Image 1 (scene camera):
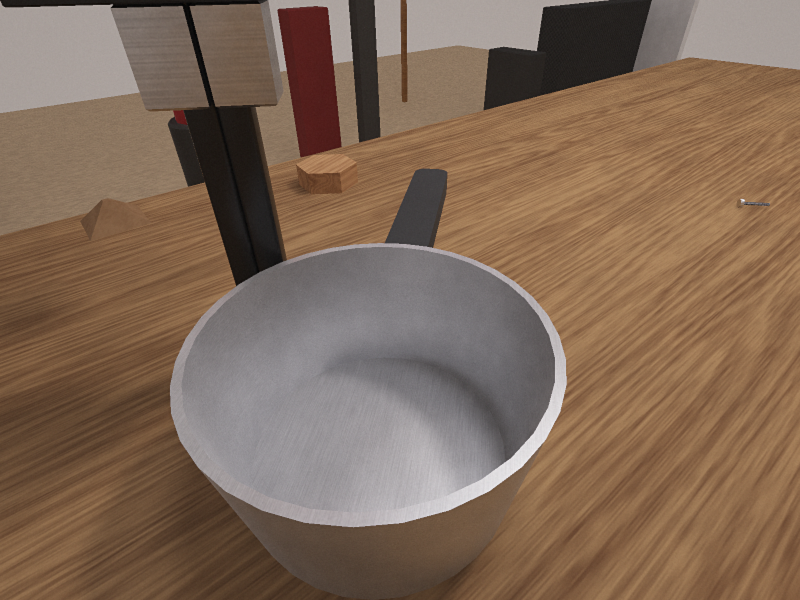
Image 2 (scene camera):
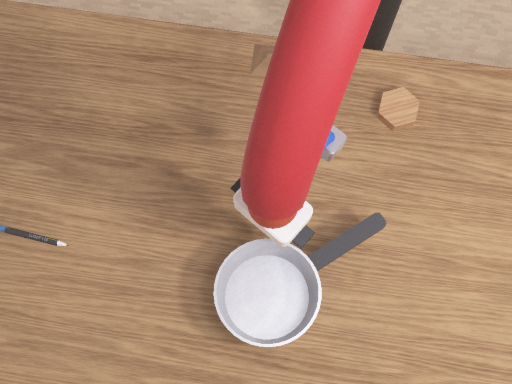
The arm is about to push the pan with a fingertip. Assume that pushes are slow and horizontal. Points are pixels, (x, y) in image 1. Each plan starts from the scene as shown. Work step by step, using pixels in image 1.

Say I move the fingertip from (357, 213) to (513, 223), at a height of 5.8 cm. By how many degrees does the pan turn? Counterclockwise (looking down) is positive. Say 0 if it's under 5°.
Center of mass: (380, 400)
Looking along the push, its line passes 11.2 cm left of the center of mass.
Pushing on the left turns it clockwise.
Answer: -33

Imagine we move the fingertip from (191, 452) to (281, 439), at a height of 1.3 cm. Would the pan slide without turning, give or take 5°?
Center of mass: (380, 400)
Looking along the push, its line passes 0.2 cm right of the center of mass.
That leaves almost no lever to turn it.
Answer: Yes.

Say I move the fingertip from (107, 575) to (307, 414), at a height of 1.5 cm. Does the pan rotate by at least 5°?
Center of mass: (380, 400)
Looking along the push, its line passes 2.7 cm left of the center of mass.
Pushing on the left turns it clockwise.
Answer: Yes.
